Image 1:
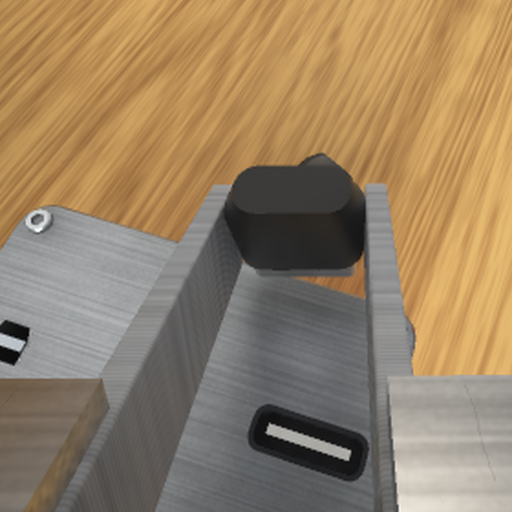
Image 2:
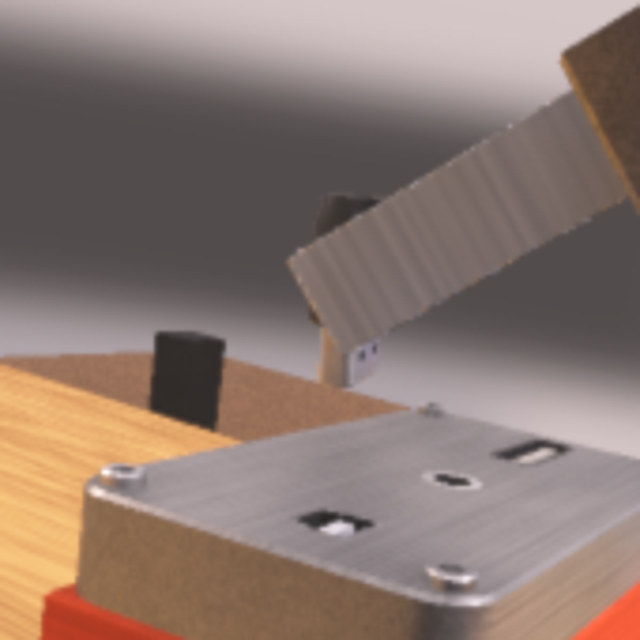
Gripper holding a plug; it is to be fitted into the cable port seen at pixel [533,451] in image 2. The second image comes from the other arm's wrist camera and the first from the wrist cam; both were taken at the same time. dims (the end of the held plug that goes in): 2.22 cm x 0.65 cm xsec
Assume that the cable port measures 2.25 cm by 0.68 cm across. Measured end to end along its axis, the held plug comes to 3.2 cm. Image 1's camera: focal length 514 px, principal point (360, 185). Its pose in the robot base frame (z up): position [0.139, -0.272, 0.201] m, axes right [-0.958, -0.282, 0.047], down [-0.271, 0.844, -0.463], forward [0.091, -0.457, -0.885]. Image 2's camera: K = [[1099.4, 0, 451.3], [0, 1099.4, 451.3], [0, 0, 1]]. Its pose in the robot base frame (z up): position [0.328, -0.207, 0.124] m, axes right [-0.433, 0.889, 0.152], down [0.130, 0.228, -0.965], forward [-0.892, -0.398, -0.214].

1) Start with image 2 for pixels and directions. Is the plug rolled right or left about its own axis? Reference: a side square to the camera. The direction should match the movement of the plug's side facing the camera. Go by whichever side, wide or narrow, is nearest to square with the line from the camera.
Left

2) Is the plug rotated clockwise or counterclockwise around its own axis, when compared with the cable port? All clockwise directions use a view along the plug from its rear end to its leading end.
Counterclockwise

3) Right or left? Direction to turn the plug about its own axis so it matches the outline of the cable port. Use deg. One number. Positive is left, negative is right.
17

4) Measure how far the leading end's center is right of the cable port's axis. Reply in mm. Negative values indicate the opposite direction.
-35

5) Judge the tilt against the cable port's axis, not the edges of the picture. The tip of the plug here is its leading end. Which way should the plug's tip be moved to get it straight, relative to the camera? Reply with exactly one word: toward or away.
toward

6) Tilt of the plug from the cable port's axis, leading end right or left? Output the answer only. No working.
Right

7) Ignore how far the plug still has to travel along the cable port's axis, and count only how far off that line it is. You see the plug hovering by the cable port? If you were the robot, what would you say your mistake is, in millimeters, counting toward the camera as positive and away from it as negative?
-4 mm

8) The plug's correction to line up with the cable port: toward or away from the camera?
Toward
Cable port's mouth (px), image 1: (308, 441)
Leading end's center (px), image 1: (306, 263)
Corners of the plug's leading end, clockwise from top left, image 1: (257, 250), (356, 249), (357, 277), (255, 277)
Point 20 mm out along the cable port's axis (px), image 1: (303, 439)
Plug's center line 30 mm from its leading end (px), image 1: (293, 194)
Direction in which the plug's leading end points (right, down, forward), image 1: [-0.01, 0.52, 0.85]
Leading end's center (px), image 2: (349, 376)
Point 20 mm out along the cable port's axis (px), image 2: (552, 342)
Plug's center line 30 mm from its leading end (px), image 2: (359, 208)
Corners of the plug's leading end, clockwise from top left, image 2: (315, 384), (347, 365), (380, 369), (351, 388)
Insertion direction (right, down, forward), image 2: [-0.15, 0.96, 0.21]
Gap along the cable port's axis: 8 mm
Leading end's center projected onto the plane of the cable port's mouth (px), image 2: (344, 418)
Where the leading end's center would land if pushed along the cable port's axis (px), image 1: (308, 274)
